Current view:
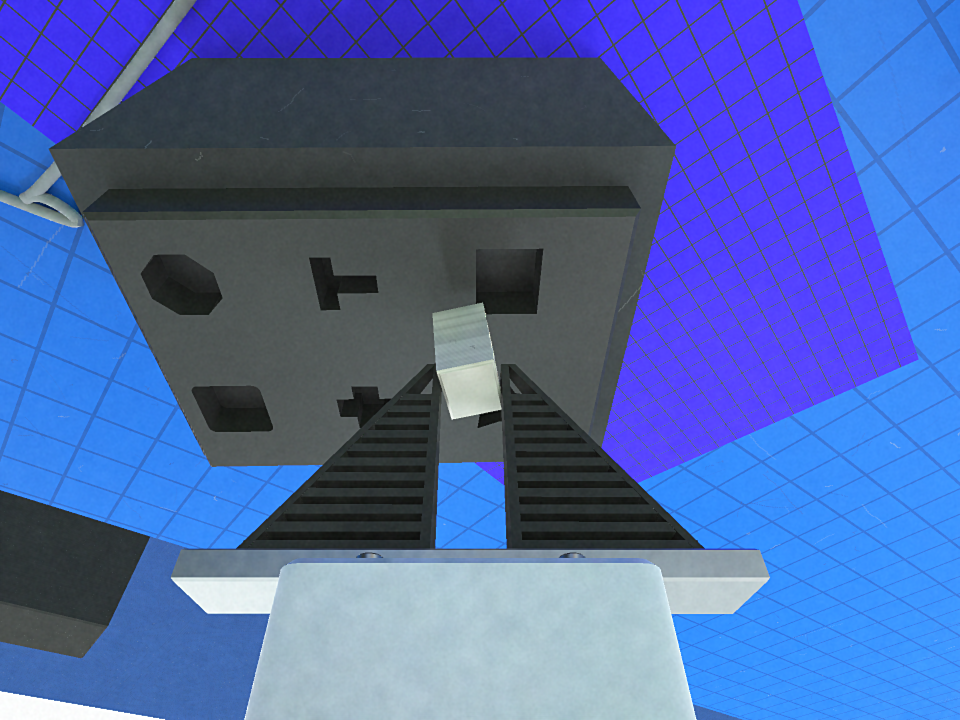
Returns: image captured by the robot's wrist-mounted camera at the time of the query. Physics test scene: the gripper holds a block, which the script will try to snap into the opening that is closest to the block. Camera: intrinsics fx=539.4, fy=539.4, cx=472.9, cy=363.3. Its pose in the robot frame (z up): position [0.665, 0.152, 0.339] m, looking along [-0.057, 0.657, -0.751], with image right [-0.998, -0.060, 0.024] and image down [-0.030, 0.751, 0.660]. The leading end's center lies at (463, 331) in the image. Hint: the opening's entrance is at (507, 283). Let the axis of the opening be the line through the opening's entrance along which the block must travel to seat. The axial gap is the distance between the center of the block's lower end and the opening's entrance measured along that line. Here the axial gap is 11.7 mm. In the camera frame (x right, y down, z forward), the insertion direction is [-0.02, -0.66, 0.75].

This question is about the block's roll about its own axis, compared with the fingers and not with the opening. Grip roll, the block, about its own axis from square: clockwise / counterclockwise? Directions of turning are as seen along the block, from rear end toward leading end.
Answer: counterclockwise

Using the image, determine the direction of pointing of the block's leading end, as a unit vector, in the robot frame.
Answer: [0.07, 0.01, -1.00]

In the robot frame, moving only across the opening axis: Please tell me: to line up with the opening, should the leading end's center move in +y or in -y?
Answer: -y

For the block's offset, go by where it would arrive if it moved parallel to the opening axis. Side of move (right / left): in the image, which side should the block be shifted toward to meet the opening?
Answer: Right

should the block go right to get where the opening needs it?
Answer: yes

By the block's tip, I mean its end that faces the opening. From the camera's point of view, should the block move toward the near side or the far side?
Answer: Toward the near side.

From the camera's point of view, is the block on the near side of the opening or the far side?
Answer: The far side.

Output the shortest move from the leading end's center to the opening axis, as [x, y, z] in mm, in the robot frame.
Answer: [-12.3, -8.7, 0.0]

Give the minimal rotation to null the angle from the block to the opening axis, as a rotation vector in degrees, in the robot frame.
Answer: [0, 4, 0]

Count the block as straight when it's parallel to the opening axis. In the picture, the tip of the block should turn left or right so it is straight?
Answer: right

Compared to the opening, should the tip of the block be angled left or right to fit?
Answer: Right.

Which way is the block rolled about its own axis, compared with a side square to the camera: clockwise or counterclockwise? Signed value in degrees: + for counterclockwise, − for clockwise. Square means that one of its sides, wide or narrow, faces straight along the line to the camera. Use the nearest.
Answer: 5

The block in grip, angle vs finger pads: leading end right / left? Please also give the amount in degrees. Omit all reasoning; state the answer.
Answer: left, 5 degrees

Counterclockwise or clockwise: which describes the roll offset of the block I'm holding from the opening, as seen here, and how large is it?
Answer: Counterclockwise, 11°.

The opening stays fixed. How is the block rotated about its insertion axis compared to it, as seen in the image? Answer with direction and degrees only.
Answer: counterclockwise 11 degrees
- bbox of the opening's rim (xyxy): [475, 248, 543, 314]
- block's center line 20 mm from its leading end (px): (470, 379)
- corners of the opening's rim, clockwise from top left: (476, 249), (543, 248), (536, 313), (475, 314)
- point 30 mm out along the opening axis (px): (516, 350)
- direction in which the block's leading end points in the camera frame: [-0.10, -0.66, 0.75]
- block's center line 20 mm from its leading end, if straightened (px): (464, 380)
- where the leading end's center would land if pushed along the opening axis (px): (463, 306)
